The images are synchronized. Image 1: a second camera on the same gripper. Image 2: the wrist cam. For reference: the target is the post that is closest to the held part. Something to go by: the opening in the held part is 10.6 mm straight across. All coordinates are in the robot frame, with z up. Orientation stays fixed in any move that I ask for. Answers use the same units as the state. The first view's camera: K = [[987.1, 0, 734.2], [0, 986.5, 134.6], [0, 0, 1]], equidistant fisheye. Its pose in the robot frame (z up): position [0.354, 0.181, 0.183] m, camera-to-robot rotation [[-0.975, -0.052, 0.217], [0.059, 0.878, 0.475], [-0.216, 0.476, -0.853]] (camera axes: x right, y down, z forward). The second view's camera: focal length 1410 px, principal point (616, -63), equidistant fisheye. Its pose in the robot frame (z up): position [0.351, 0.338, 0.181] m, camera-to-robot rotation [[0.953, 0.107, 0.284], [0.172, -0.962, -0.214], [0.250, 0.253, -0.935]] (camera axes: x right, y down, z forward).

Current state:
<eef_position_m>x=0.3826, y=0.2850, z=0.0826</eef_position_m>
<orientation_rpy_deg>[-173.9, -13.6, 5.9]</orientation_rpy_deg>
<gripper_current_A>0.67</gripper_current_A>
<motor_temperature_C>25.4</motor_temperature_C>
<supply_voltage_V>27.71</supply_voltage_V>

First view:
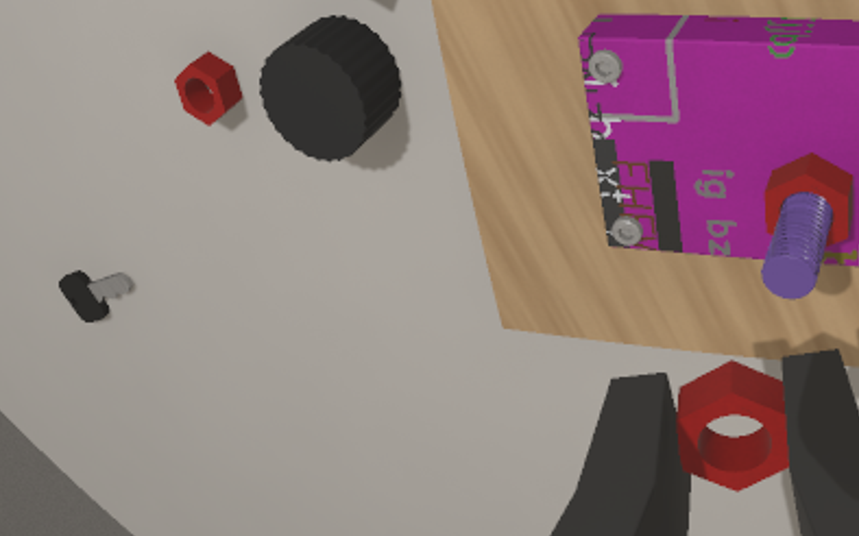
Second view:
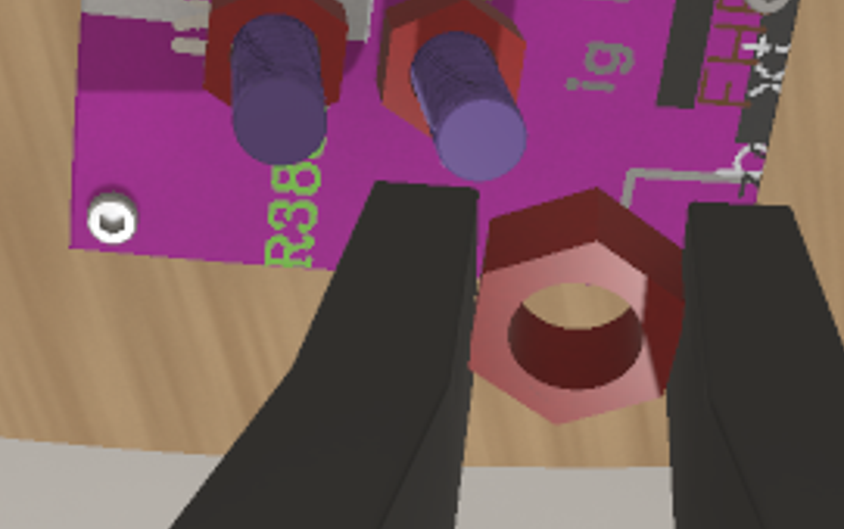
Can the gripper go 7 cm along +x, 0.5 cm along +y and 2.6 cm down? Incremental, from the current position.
x=0.0700, y=0.0050, z=-0.0260
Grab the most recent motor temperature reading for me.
25.4 C
